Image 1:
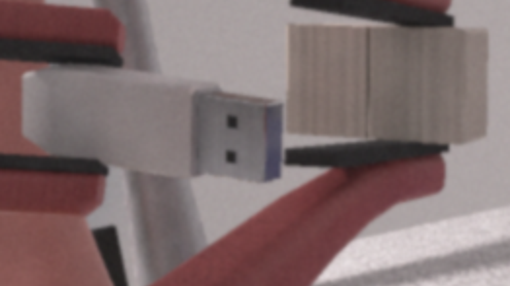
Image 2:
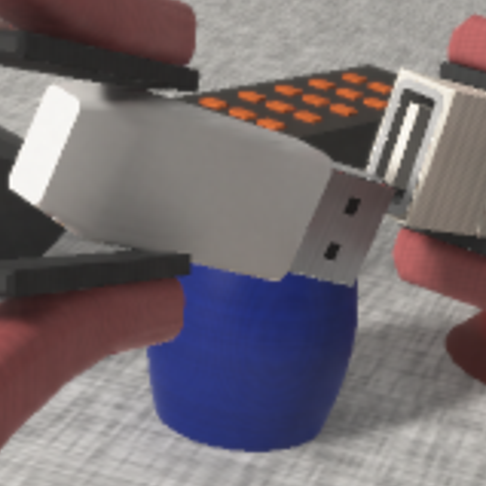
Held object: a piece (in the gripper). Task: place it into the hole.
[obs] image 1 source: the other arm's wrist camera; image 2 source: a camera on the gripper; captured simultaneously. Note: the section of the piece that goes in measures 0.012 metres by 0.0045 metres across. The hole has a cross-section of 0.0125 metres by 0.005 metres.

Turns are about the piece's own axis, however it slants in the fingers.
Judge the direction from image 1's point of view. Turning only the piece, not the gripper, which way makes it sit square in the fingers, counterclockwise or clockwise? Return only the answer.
Clockwise

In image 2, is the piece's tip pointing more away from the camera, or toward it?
Away

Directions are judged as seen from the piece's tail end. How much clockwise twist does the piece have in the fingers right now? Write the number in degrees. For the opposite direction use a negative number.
+20.1
